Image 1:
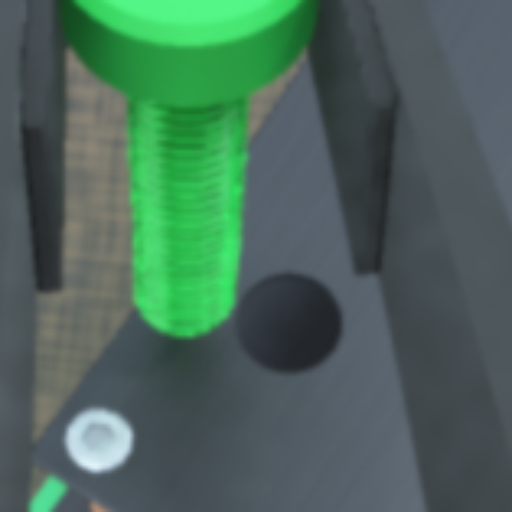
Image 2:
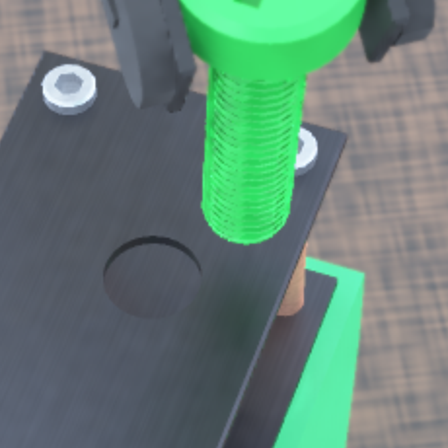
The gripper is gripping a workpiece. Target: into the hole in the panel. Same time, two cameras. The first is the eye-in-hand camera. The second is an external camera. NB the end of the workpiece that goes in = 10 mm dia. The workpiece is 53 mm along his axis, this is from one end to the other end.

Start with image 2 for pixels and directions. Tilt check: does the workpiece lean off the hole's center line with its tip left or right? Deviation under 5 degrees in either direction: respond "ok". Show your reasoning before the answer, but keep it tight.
Tip at [245, 206]
30 mm back along its center line: [257, 72]
If it were straight, that would be at [247, 35]
The difference has a component of 9.4 px right
At about 9.92 px/mm, that's 9.4 / 9.92 = 0.9 mm
Its tail end leans asin(0.9 / 30) = 2° that way, so its tip points left
Answer: ok
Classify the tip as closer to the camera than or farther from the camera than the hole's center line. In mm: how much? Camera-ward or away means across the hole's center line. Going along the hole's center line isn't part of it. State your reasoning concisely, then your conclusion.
Image 2: tip at [245, 206], hole at [152, 276]
Image 1: tip at [185, 294], hole at [289, 322]
Let g be the gap along the axis, d the offset away from image 2's camera, and s the offset to the right in image 2
s ≈ 10.7 mm
In image 2 it looks 7.3 mm out along the axis: 0.55 g + 0.83 d - 0.03 s = 7.3
In image 1 it looks 0.6 mm out along the axis: 0.32 g - 0.95 d - 0.03 s = 0.6
Solving: g = 10.2 mm, d = 2.5 mm
Answer: 2.5 mm farther
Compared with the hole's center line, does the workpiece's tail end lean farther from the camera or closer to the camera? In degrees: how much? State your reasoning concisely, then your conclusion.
If it were straight, the workpiece would be seen about 35° from end-on
It's seen about 27° from end-on
Its tail end leans 35 - 27 = 8° closer to the camera, so its tip points farther from the camera
Answer: 8 degrees closer
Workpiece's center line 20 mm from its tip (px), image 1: [186, 186]
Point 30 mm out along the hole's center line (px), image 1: [314, 213]
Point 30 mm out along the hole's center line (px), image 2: [144, 118]
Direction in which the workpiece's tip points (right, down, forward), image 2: [-0.01, 0.38, 0.92]
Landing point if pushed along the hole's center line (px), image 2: [245, 256]
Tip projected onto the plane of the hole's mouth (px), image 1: [184, 325]
